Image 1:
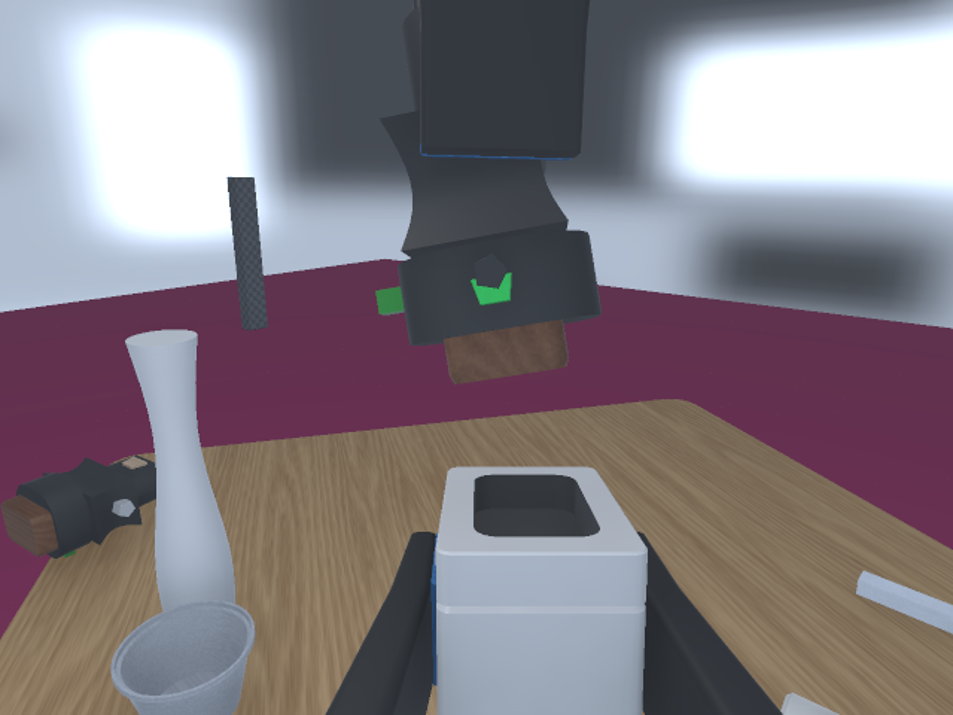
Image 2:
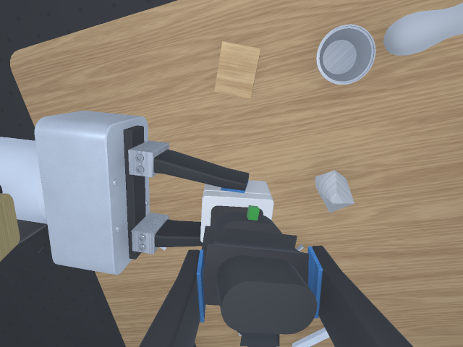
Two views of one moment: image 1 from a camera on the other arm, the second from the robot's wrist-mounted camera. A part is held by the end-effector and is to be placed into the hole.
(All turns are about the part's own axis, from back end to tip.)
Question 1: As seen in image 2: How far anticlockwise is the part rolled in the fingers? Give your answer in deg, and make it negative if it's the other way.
-11
